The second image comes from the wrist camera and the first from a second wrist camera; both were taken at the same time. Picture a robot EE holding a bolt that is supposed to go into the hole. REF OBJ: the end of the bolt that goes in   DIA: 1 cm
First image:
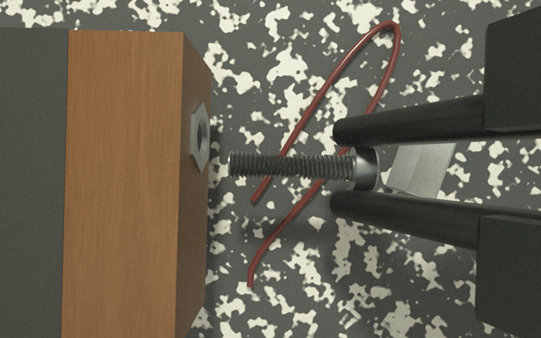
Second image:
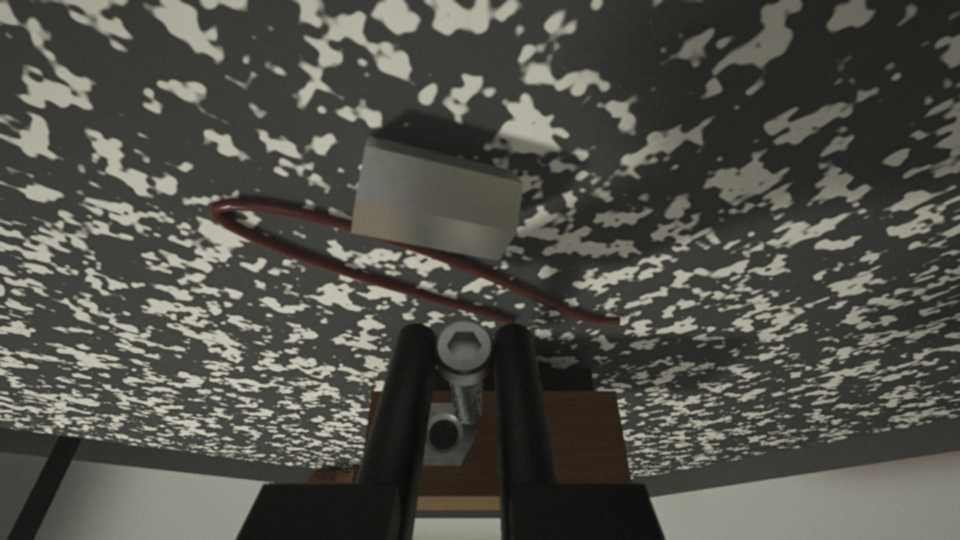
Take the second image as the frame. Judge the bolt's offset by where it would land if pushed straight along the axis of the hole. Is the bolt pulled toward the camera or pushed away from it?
pushed

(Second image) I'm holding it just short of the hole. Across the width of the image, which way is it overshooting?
To the right.

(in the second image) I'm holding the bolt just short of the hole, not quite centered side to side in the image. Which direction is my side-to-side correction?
Leftward.

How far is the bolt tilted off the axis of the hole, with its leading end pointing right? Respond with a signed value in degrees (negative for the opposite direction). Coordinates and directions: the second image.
0

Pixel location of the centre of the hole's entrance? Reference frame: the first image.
x=202, y=137

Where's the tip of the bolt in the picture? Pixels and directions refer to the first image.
x=229, y=164

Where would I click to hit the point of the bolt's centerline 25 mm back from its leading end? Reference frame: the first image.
x=298, y=166

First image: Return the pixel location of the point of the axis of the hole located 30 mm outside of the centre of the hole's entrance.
x=289, y=140

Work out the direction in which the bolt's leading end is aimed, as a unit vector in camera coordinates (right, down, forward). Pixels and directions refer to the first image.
[-1.00, -0.03, 0.03]

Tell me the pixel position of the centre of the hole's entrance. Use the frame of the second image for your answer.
x=443, y=433

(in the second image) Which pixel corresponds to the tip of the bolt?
x=468, y=410

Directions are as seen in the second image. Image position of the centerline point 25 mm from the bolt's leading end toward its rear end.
x=466, y=384

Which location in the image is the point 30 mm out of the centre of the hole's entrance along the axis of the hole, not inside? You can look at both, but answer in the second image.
x=436, y=405

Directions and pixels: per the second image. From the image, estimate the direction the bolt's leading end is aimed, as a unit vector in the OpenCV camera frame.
[0.00, 0.57, 0.82]

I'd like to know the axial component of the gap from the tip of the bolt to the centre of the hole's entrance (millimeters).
8.9

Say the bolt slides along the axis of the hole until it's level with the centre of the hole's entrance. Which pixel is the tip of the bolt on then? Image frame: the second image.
x=468, y=418

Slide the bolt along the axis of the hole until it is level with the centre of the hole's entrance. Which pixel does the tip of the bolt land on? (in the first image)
x=205, y=163

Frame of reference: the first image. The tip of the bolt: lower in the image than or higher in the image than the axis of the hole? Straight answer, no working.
Lower

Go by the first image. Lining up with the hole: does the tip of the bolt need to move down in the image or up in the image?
Up
